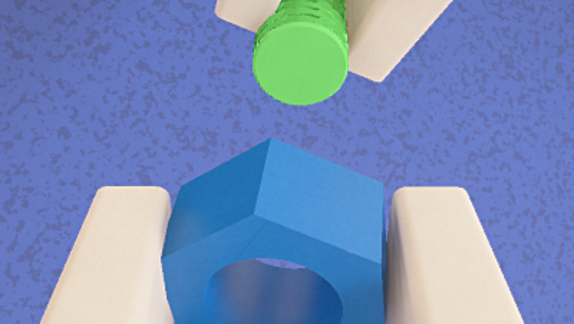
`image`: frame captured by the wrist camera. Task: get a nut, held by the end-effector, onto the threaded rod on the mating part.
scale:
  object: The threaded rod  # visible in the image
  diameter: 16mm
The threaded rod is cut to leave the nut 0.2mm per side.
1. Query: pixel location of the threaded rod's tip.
(300, 67)

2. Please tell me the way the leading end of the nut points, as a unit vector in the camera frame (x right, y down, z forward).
[0.15, -0.64, 0.75]

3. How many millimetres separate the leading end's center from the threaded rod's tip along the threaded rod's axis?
31.1 mm

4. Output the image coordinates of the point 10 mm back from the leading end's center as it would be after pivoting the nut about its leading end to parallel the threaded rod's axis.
(283, 283)

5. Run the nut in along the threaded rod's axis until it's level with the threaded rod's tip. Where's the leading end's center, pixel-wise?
(292, 93)

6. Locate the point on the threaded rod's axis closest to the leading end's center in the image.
(295, 197)

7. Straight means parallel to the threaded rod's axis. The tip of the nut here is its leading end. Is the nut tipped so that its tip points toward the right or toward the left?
Its tip points toward the right.

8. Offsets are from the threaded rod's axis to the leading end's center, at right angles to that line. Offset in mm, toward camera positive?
-5.1 mm

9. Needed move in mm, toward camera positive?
5.1 mm
